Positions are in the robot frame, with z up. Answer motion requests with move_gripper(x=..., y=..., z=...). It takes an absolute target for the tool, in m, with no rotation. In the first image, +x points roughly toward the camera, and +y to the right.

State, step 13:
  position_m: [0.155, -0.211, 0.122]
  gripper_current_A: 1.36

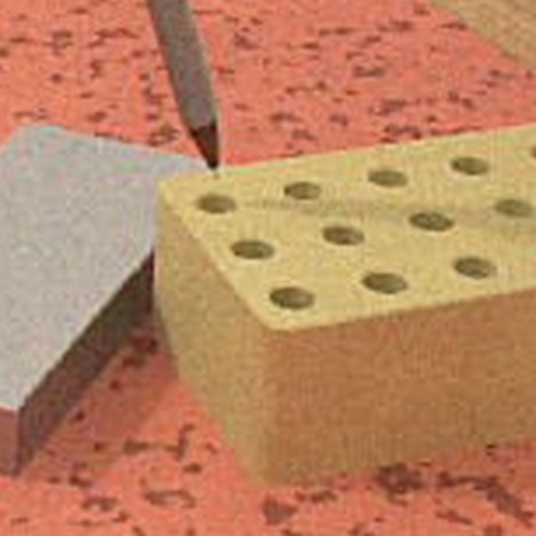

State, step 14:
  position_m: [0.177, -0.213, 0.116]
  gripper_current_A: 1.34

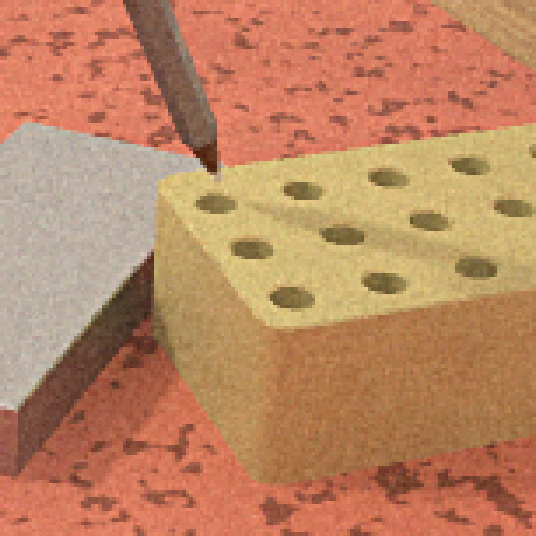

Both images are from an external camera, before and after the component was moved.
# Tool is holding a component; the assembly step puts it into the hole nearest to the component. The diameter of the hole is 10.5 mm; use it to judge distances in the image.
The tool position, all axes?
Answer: [0.177, -0.213, 0.116]
